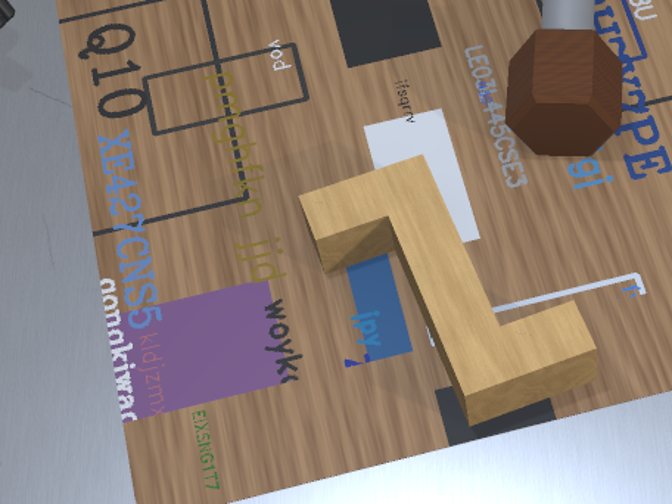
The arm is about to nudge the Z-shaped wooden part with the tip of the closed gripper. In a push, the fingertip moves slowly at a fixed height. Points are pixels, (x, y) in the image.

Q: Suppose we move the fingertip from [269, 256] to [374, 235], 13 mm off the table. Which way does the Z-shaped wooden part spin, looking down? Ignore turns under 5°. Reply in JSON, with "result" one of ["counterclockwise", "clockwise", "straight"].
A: {"result": "clockwise"}
